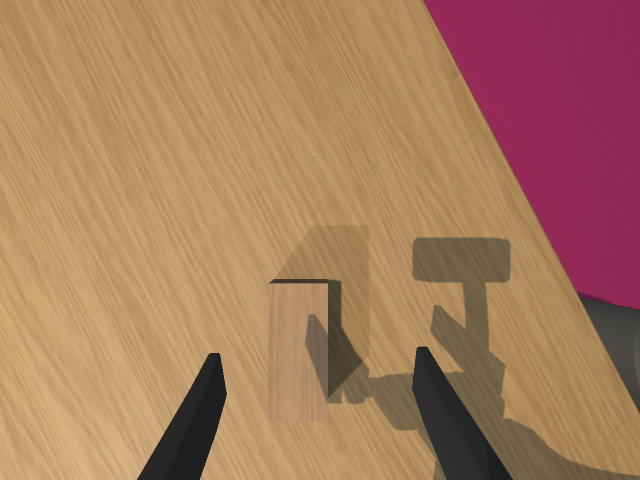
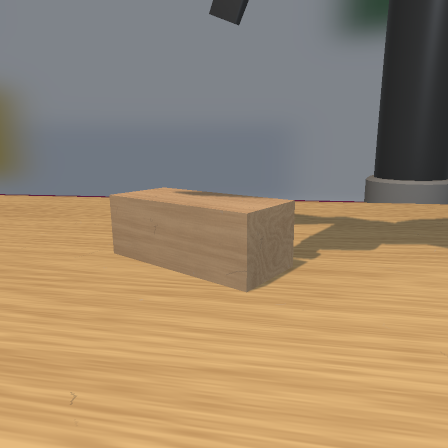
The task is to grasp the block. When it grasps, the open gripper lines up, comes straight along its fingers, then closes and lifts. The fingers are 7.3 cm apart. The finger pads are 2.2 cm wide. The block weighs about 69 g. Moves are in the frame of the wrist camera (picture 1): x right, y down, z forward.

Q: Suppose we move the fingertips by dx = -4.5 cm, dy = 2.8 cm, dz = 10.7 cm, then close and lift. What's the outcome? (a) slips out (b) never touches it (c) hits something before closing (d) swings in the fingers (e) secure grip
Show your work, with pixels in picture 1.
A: Open fingertips: (199, 356) and (306, 353)
Their height above the table: 2.2 cm
Way in: a finger hits the block at (308, 383).
Answer: c

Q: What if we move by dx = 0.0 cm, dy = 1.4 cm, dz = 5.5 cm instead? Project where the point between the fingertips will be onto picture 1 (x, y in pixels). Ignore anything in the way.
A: (319, 361)

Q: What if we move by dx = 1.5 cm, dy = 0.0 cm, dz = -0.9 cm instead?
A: (361, 382)
